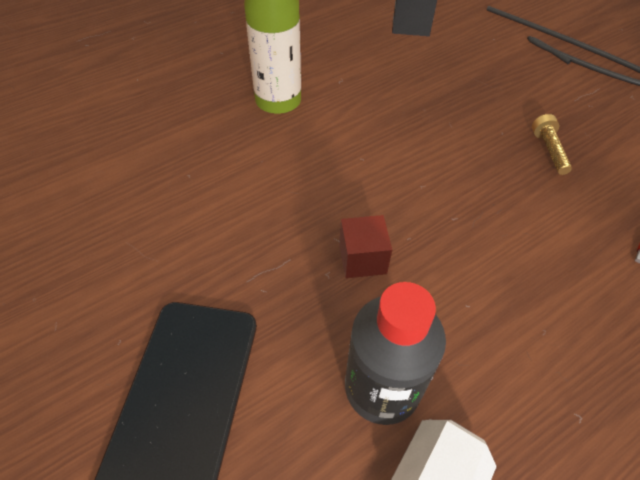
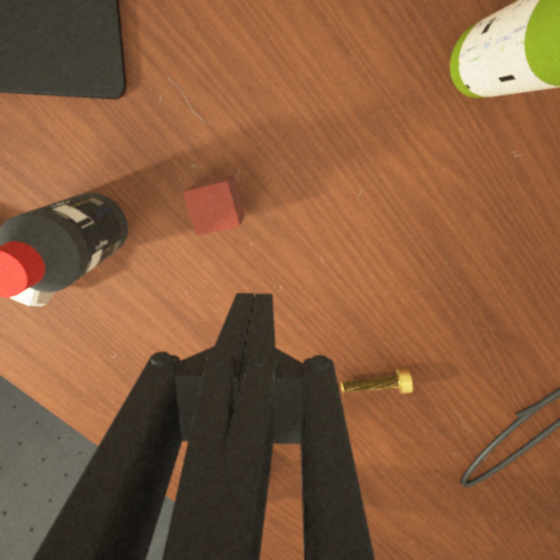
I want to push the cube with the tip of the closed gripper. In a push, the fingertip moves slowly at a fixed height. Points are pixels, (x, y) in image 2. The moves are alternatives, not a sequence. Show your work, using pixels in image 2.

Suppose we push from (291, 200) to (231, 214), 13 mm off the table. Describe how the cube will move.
Center of mass: (215, 204)
Looking along the push, its line passes 11 mm left of the center of mass.
Pushing on the left turns it clockwise.
Answer: It slides, and turns clockwise by about 20° (seen from above).

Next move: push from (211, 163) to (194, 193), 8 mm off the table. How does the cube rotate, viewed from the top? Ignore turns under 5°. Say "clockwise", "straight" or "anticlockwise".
Center of mass: (215, 204)
Looking along the push, its line passes 19 mm right of the center of mass.
Pushing on the right turns it counterclockwise.
Answer: anticlockwise

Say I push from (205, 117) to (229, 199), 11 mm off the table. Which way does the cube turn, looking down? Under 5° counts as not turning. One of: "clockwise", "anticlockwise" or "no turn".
Center of mass: (215, 204)
Looking along the push, its line passes 10 mm left of the center of mass.
Pushing on the left turns it clockwise.
Answer: clockwise

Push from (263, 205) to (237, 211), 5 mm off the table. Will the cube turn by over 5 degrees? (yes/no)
Center of mass: (215, 204)
Looking along the push, its line passes 11 mm left of the center of mass.
Pushing on the left turns it clockwise.
Answer: yes

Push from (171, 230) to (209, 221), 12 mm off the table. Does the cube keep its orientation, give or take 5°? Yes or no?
Center of mass: (215, 204)
Looking along the push, its line passes 13 mm right of the center of mass.
Pushing on the right turns it counterclockwise.
Answer: No
